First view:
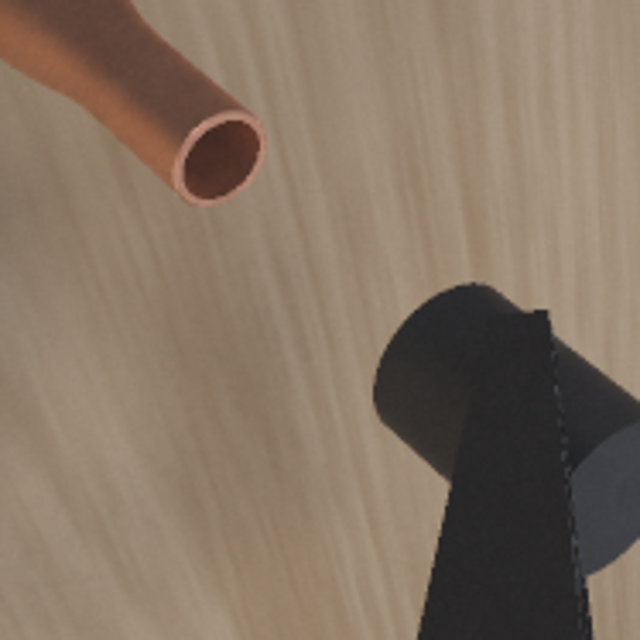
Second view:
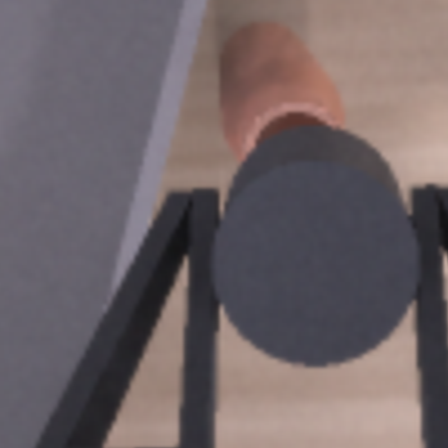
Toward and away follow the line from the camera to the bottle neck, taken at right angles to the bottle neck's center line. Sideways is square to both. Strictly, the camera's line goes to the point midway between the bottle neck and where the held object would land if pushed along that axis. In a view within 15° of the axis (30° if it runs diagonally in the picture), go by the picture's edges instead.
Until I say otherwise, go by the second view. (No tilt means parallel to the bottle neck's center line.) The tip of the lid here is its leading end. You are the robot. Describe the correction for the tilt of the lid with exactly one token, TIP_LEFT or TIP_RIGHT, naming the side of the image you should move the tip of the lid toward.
TIP_LEFT
